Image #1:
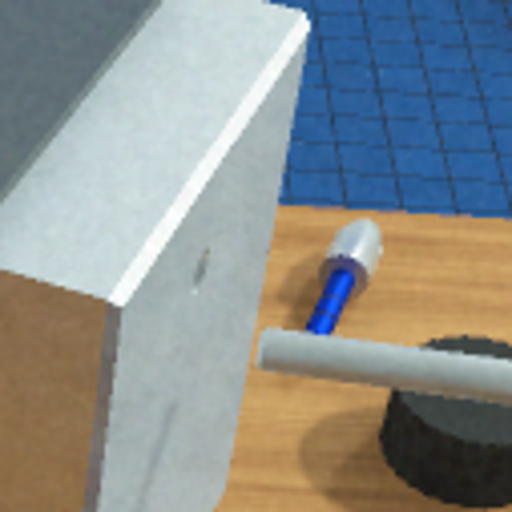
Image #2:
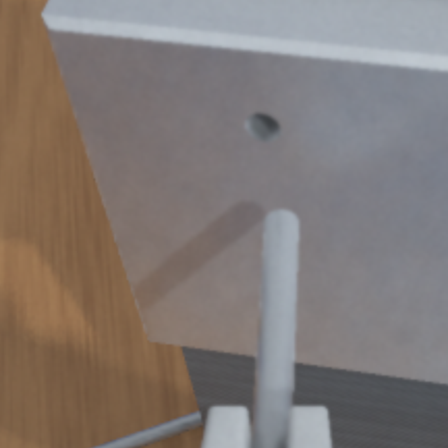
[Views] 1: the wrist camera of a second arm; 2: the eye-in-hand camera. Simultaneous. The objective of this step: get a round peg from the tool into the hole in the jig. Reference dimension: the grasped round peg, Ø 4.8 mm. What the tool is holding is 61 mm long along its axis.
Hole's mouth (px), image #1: [200, 271]
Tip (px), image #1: [258, 348]
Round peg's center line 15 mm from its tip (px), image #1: [394, 367]
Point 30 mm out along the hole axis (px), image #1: [475, 349]
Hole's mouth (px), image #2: [263, 127]
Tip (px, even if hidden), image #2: [281, 219]
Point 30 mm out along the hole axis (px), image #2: [205, 298]
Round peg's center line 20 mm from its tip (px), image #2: [276, 330]
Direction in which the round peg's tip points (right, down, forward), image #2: [0.00, -0.83, 0.56]
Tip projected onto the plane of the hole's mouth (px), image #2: [292, 183]
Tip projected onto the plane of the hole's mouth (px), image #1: [198, 331]

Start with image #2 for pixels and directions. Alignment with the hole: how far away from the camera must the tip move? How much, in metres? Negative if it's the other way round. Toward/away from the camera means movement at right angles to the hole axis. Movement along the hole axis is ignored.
-0.0085

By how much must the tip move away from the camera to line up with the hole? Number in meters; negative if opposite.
-0.0085

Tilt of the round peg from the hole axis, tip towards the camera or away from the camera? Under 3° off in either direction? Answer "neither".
Away

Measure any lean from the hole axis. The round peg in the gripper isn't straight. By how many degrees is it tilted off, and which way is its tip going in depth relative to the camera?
6°, tip away from the camera

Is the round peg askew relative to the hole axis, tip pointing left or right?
Left

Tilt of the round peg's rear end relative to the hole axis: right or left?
Right

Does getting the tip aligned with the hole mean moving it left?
Yes

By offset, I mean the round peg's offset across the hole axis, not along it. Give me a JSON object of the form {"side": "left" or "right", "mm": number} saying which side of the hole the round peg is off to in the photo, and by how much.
{"side": "right", "mm": 6.3}

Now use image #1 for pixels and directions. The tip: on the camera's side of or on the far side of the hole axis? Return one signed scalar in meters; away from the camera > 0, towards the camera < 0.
0.0085

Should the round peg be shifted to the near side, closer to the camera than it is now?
Yes
